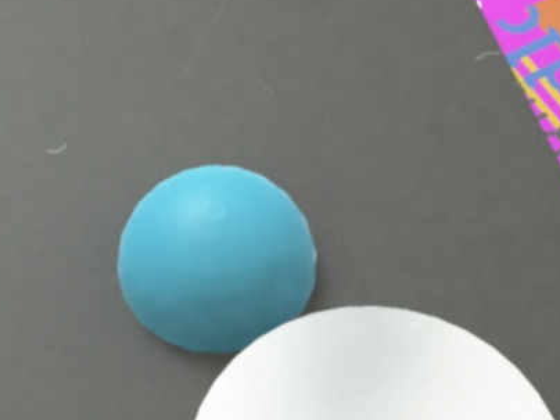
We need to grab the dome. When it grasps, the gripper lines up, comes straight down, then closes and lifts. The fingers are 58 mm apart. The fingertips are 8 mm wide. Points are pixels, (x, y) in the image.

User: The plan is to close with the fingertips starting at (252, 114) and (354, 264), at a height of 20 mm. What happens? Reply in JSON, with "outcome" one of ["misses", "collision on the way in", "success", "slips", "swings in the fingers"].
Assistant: {"outcome": "misses"}
